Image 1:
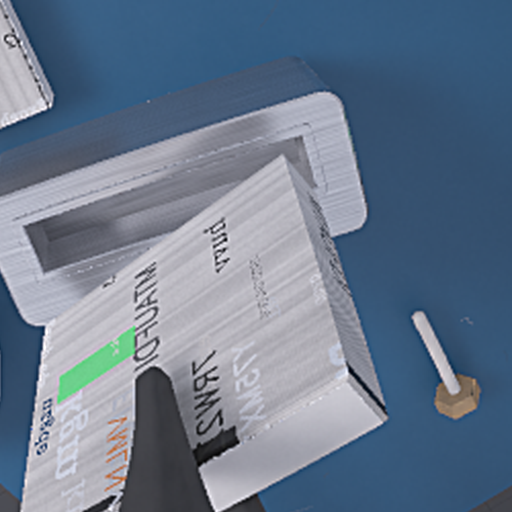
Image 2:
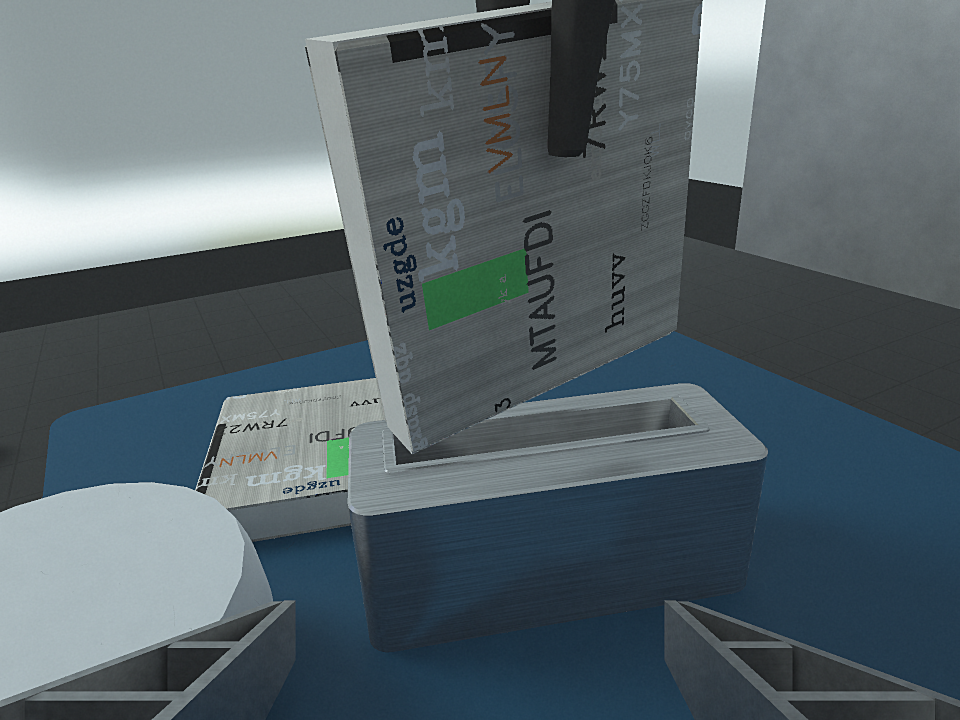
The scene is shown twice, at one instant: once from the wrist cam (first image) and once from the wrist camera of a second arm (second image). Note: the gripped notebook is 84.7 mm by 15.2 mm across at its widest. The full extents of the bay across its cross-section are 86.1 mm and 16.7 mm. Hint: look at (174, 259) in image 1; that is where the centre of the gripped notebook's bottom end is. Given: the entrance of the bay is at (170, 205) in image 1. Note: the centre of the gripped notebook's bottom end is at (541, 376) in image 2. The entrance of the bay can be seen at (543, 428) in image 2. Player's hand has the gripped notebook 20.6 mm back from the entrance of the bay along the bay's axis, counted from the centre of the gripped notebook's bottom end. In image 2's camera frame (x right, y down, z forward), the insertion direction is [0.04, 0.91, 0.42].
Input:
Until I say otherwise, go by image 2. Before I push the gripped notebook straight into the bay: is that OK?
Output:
No. Swing the gripped notebook's tail end 2.1 degrees right and 7.5 degrees away from the camera, pivoting on its leading end. Twist it 22.3 degrees clockwise, as seen from its tail end. Shift the gripped notebook 7.4 mm away from the camera. Then slide it straight in.

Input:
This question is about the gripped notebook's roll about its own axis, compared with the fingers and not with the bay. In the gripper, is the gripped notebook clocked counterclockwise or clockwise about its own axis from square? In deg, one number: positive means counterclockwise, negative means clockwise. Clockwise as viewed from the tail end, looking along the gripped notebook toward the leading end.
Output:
-0.1
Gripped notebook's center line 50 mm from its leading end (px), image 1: (182, 380)
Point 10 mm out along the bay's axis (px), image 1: (172, 219)
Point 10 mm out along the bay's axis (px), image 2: (543, 397)
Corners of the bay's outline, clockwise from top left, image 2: (392, 432), (670, 397), (696, 424), (395, 463)
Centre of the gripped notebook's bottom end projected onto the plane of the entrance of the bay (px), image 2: (541, 442)
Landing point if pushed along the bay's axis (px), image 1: (170, 228)
